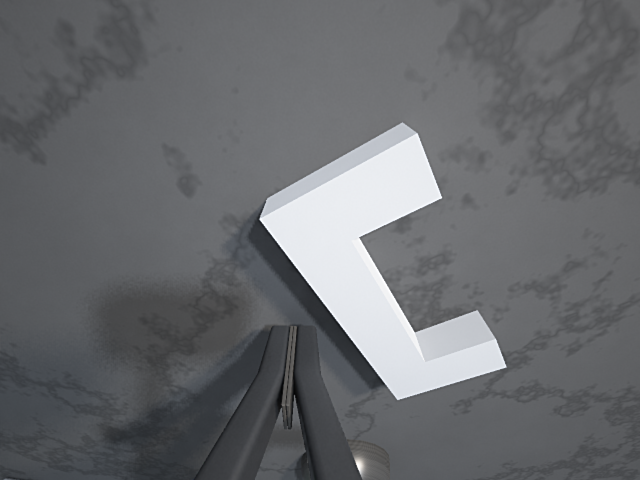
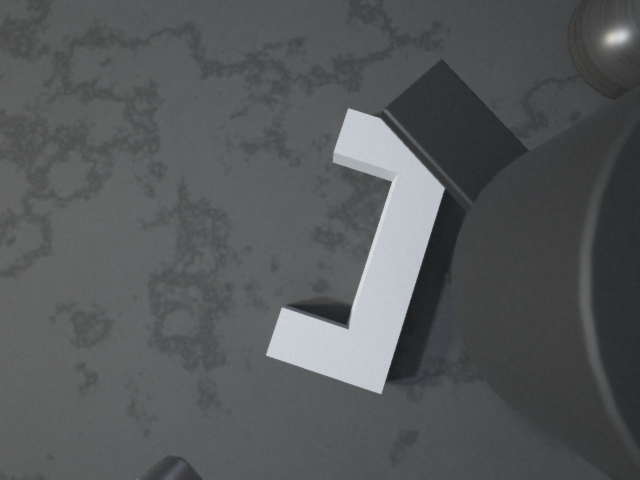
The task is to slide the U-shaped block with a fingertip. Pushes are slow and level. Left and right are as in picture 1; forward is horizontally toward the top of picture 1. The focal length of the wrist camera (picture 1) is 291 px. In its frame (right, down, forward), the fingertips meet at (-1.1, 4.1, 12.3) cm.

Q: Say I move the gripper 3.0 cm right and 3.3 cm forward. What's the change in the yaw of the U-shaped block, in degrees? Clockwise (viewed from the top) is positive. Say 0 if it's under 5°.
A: 27

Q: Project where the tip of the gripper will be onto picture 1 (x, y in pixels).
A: (373, 276)
